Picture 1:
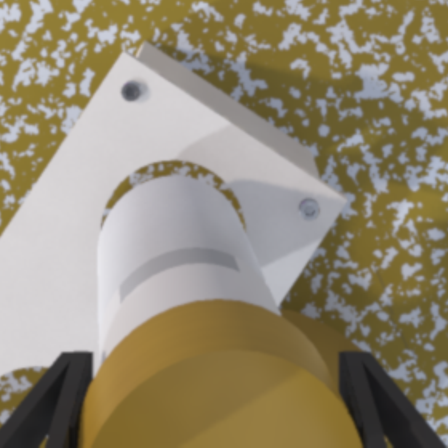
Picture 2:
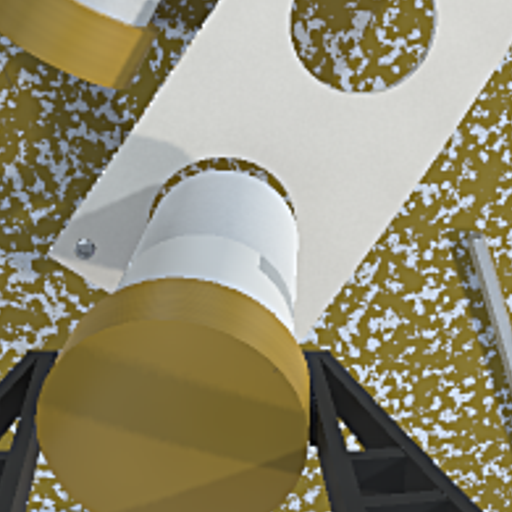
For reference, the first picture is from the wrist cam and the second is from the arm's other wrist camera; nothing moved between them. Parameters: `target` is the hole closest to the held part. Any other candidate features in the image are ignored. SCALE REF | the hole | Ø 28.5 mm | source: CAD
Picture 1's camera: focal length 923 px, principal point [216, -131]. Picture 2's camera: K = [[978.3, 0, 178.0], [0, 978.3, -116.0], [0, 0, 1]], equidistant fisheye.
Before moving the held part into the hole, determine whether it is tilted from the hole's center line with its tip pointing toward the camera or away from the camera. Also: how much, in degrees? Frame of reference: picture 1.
1° away
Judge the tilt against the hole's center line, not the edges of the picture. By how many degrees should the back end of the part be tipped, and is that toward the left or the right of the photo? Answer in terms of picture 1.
8°, toward the left.
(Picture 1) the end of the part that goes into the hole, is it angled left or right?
left
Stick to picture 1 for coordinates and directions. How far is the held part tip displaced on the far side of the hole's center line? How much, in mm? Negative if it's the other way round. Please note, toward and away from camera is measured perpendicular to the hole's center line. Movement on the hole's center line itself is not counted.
0
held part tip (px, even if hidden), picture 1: [171, 247]
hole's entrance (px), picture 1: [173, 232]
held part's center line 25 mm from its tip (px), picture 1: [184, 309]
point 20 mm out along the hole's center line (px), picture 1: [167, 278]
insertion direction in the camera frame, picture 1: [0.00, 0.00, 1.00]
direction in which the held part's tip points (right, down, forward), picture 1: [-0.13, 0.00, 0.99]
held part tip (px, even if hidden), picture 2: [223, 237]
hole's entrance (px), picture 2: [222, 226]
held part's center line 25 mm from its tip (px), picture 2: [209, 291]
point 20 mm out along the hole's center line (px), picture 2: [227, 265]
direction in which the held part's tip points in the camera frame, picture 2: [0.13, 0.00, 0.99]
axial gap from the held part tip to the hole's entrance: 7 mm
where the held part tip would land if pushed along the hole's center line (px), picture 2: [222, 226]
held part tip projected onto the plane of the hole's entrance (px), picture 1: [173, 233]
